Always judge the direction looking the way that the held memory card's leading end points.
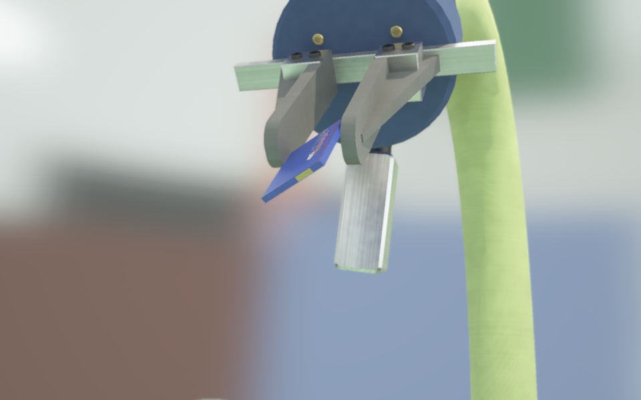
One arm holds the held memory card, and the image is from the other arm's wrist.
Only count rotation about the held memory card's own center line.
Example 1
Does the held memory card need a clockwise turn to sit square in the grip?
no
